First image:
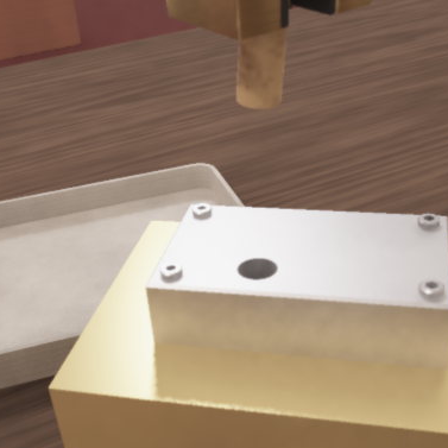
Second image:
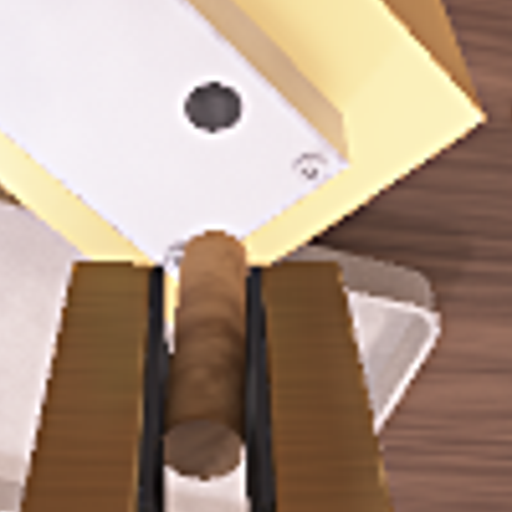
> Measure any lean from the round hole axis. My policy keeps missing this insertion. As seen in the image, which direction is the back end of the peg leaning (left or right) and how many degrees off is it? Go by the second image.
Left, 2 degrees

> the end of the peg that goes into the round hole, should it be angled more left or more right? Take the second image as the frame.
left

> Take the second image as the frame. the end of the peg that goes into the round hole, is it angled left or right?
right

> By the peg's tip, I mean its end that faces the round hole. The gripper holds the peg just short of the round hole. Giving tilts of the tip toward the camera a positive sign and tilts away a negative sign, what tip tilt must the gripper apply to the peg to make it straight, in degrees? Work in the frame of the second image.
+6°

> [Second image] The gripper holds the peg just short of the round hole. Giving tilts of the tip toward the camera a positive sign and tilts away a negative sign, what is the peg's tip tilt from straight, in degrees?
-6°

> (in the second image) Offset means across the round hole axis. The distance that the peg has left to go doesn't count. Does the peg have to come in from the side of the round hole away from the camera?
No

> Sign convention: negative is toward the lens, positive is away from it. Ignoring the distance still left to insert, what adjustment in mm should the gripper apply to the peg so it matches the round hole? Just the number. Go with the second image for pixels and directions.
3

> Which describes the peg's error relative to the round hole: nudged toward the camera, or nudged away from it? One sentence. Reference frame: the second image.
It's nudged toward the camera.
